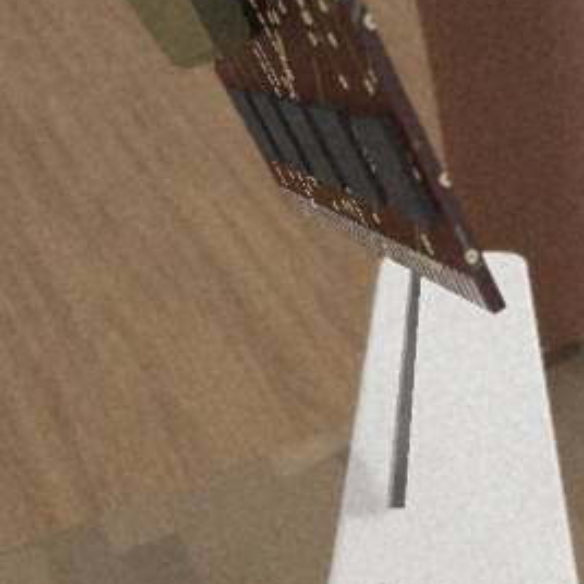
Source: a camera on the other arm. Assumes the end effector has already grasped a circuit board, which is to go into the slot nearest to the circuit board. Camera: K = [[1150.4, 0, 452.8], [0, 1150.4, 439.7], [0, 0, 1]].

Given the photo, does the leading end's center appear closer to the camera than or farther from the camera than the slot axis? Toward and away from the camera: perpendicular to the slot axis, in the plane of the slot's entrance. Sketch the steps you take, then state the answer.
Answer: Leading end at (374, 246), slot at (408, 357)
Gap along the axis ≈ 16.2 mm
Pushed straight in, it lands at (378, 362)
Its miss has a component of 4.1 px closer to the camera
Scale that way ≈ 3.1 px/mm
Offset = 4.1 / 3.1 = 1.3 mm
So: Closer
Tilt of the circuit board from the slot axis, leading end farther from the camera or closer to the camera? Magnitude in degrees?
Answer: 1 deg farther
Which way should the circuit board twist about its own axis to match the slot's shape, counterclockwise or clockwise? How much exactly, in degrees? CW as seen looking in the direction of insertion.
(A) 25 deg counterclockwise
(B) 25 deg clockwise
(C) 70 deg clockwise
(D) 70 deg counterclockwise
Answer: B
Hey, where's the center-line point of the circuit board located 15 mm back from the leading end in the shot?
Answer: (318, 139)
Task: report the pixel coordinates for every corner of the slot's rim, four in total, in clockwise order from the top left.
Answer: (409, 263), (422, 263), (405, 502), (386, 502)
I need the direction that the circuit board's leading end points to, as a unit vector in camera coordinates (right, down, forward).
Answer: [0.42, 0.78, 0.47]
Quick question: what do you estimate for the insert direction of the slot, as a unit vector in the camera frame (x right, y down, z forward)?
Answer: [0.00, 0.88, 0.48]
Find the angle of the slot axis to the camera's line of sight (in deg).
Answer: 66
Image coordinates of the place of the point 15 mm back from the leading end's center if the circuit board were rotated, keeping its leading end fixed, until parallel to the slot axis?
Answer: (370, 126)
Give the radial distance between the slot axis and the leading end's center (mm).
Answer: 4.2
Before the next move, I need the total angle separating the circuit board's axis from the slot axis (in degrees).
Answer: 25
